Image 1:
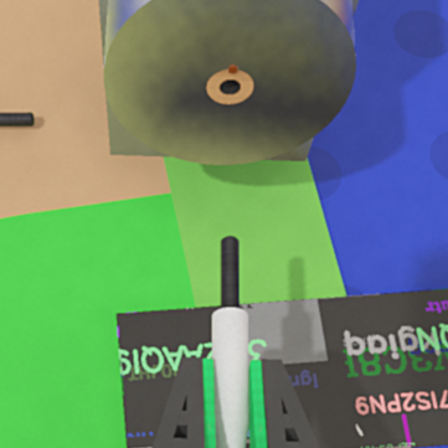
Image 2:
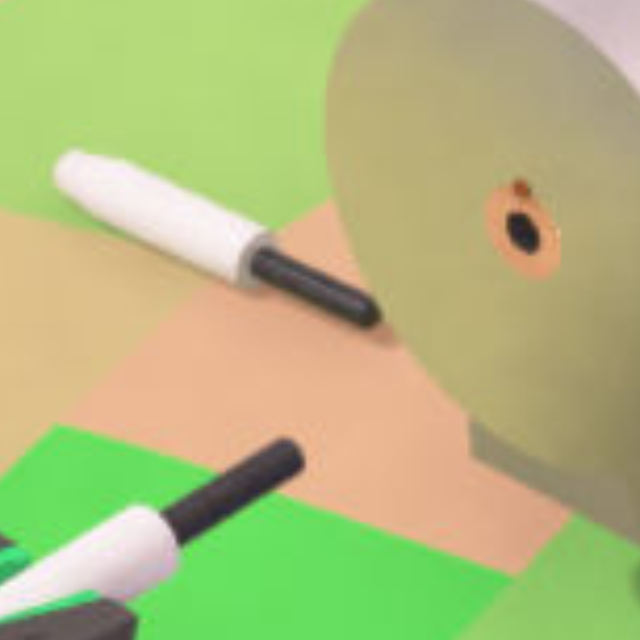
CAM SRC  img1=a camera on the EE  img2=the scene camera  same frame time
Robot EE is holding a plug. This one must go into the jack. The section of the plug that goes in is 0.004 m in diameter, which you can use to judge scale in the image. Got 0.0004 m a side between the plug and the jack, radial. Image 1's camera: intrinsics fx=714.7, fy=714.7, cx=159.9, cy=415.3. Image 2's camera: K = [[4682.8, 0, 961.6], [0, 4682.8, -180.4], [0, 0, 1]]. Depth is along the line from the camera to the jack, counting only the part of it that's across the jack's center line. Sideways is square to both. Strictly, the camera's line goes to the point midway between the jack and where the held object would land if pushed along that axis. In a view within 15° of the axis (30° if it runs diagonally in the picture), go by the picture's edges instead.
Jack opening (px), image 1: (230, 87)
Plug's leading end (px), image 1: (229, 239)
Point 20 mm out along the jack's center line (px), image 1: (230, 165)
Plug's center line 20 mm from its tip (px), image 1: (230, 324)
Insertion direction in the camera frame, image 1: [0.03, -0.95, 0.30]
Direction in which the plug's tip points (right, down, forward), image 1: [0.03, -0.95, 0.31]
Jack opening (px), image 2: (523, 232)
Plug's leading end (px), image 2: (294, 453)
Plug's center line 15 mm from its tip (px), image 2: (176, 526)
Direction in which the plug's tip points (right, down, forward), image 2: [0.62, -0.35, 0.71]
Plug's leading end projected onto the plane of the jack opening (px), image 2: (529, 305)
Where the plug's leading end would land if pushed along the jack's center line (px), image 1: (229, 114)
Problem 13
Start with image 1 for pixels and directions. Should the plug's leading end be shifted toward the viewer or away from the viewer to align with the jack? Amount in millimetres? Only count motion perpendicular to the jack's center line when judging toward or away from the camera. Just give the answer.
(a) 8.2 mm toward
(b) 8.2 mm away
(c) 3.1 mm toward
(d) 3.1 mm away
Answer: a
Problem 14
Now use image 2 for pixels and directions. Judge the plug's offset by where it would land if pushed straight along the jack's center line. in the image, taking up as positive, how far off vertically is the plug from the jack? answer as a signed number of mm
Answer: -6.4 mm
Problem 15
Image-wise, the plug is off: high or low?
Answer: Low
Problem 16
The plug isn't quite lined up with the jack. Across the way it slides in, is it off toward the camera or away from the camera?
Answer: away
